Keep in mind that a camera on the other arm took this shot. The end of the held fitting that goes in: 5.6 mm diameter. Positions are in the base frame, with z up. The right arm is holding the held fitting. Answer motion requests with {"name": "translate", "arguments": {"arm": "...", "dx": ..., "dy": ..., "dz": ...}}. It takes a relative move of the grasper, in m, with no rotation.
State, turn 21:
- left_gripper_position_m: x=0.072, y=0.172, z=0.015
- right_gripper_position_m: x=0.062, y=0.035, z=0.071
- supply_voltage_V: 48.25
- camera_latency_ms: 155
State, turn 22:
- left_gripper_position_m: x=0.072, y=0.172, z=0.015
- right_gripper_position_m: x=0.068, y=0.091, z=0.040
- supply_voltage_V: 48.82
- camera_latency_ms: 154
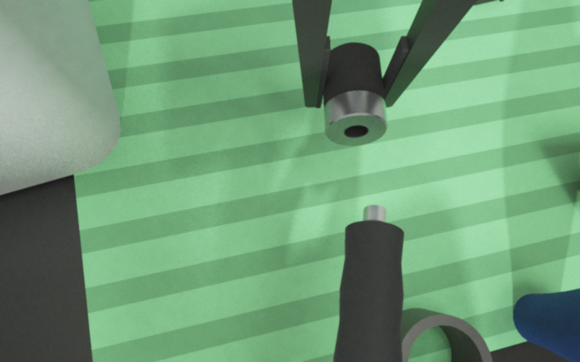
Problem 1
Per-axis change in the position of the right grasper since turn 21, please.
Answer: x=0.006, y=0.056, z=-0.031

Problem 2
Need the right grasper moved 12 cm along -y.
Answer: {"name": "translate", "arguments": {"arm": "right", "dx": 0.000, "dy": -0.120, "dz": 0.000}}
